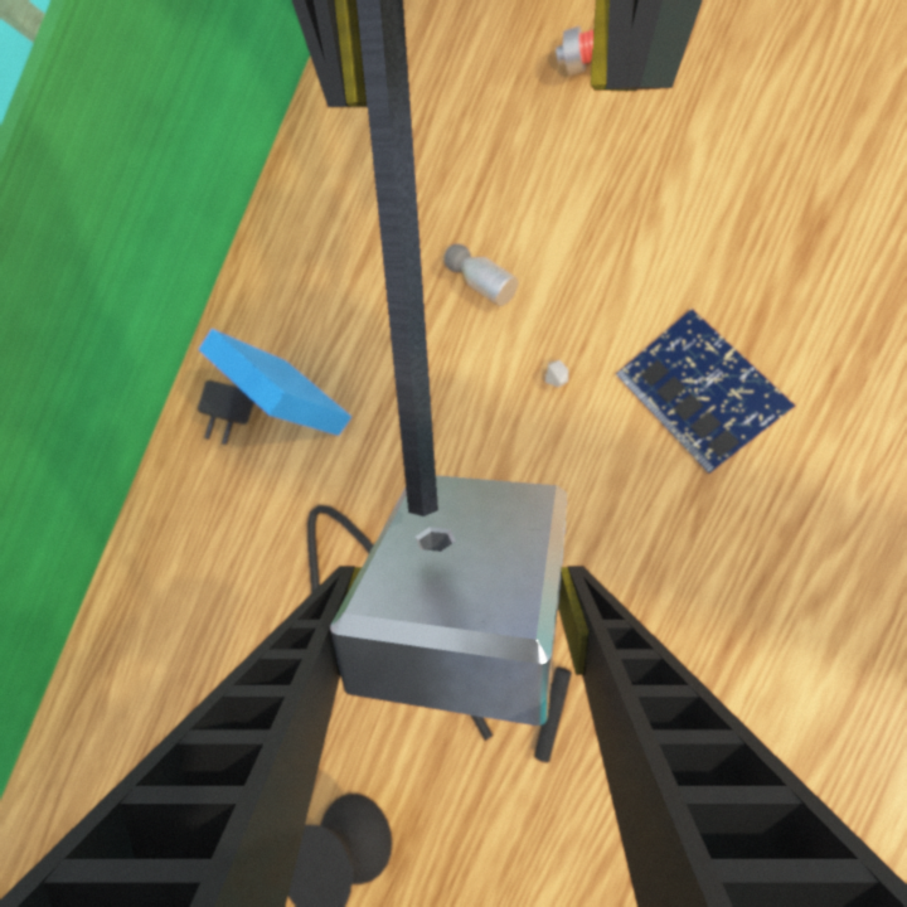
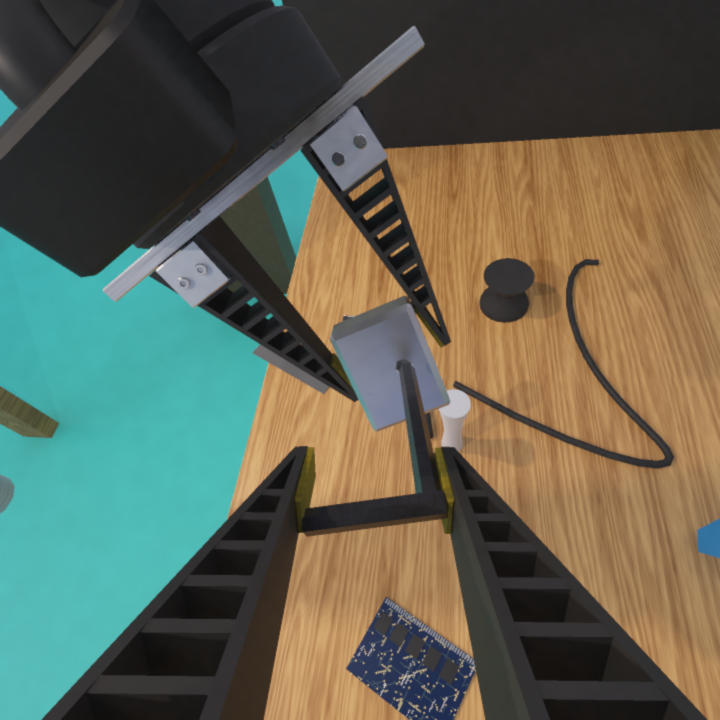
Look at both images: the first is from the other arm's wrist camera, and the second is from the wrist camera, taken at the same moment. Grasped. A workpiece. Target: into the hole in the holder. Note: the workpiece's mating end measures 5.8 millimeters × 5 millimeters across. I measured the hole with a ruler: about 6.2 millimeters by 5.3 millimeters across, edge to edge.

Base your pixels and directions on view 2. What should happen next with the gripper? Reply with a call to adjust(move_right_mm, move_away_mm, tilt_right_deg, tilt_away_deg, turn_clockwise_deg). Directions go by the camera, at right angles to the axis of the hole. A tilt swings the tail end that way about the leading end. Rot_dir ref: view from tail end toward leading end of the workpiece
adjust(-0.9, 1.7, 0, 0, -14)
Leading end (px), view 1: (423, 508)
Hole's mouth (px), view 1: (435, 539)
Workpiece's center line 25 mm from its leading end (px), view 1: (411, 368)
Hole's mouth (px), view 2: (403, 367)
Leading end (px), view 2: (406, 369)
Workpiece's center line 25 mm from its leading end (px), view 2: (412, 398)
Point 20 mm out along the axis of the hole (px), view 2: (407, 388)
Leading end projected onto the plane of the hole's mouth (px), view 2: (405, 362)
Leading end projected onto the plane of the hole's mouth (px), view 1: (426, 543)
